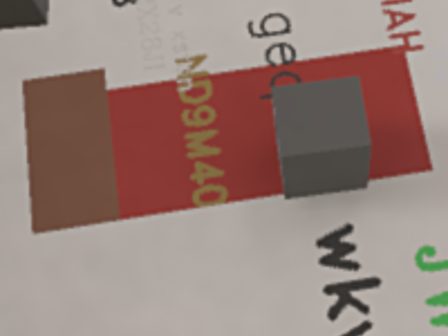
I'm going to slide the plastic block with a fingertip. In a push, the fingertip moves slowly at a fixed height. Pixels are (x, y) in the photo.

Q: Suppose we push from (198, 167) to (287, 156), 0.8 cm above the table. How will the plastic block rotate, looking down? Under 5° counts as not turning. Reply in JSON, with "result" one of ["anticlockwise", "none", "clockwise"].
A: {"result": "none"}
